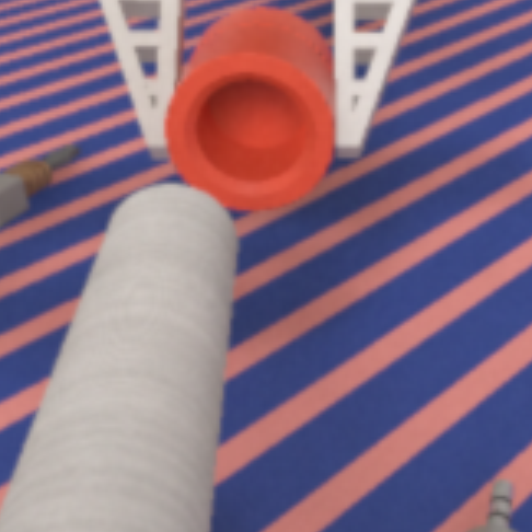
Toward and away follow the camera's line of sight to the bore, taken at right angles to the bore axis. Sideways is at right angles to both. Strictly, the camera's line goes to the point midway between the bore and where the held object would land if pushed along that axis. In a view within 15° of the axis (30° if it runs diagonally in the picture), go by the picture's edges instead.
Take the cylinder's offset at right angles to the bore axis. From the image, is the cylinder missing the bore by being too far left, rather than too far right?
Yes

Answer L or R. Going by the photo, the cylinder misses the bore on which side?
L

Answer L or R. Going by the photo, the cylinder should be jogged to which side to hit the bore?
R

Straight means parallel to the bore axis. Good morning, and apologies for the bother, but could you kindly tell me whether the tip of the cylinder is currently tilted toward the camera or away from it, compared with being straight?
Away

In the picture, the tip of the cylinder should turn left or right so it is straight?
right

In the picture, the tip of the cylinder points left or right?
left

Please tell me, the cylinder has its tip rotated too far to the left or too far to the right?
Too far to the left.
